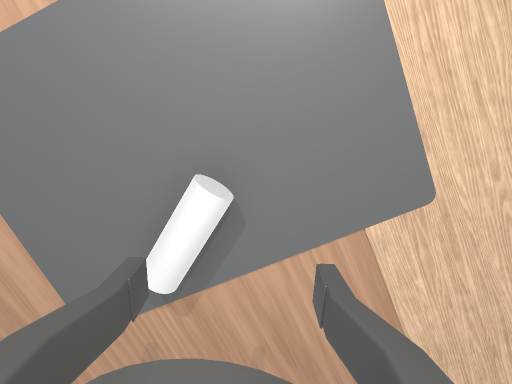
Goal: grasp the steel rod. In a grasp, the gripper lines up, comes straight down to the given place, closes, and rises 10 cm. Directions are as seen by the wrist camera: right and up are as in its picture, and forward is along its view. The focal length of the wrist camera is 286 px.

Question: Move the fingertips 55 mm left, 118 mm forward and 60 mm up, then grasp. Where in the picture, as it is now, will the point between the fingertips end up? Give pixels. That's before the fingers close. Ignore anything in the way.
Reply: (181, 172)

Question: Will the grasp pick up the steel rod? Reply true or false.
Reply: false

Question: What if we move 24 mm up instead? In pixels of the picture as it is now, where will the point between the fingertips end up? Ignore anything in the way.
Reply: (231, 229)

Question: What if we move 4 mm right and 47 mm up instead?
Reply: (240, 182)
